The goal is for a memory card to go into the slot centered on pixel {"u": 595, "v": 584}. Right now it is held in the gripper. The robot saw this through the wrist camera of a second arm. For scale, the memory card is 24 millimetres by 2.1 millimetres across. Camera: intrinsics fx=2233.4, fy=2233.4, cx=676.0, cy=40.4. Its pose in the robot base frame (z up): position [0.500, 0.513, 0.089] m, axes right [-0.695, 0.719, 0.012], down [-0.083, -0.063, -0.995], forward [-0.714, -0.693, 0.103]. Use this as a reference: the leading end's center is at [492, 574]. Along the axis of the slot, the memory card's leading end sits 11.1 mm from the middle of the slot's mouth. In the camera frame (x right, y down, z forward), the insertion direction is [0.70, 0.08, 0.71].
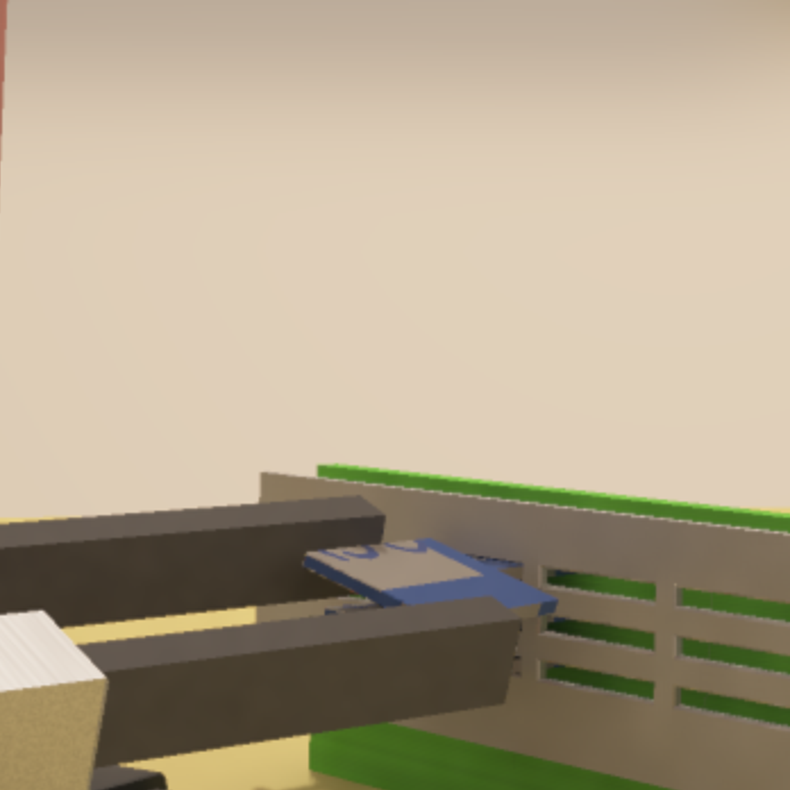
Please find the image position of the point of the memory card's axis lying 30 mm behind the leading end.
[378, 591]
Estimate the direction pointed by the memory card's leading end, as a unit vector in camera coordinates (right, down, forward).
[0.45, 0.13, 0.88]
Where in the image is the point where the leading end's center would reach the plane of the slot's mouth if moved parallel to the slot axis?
[546, 568]
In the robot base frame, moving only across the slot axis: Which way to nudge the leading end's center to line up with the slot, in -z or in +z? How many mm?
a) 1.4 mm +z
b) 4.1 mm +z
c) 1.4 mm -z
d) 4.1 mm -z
c
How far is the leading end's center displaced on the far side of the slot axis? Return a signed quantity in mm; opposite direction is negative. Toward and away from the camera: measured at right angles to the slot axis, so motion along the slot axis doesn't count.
+10.4
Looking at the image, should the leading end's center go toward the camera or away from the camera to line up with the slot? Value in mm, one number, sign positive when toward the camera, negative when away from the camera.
+10.4
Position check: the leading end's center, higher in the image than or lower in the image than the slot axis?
higher
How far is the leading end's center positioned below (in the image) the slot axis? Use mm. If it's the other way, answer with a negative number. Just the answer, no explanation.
-3.3
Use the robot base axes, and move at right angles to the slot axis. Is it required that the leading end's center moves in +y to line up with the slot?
yes
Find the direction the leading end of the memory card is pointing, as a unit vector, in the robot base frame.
[-0.95, -0.30, -0.04]
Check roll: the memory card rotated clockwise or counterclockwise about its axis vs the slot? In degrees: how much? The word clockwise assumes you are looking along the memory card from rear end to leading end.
clockwise, 18°
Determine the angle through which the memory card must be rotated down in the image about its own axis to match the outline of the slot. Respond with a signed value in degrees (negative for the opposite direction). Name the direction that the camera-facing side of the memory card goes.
-18
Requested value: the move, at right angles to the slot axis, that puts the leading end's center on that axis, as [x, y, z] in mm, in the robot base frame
[0.0, 10.8, -1.4]
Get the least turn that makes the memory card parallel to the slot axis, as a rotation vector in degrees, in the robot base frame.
[0, 2, -17]
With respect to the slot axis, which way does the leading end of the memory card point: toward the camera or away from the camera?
away
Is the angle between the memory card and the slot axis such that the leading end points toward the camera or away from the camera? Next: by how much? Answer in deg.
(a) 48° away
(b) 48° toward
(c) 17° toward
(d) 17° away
d
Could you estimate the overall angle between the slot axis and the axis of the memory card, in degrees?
17°
